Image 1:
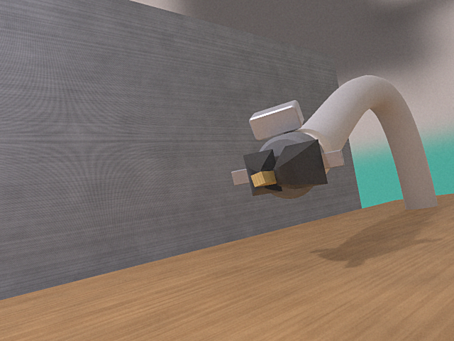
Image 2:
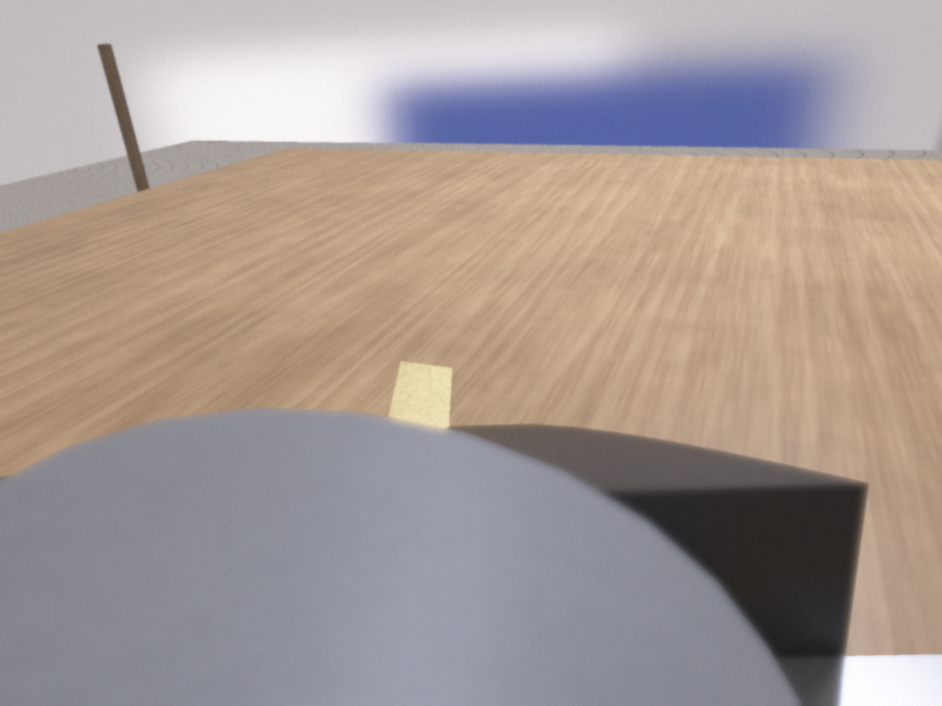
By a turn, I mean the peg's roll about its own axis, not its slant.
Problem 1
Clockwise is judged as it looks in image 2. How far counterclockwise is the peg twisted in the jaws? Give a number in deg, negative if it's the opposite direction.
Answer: -11.0
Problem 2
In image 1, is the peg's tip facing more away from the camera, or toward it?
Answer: Toward
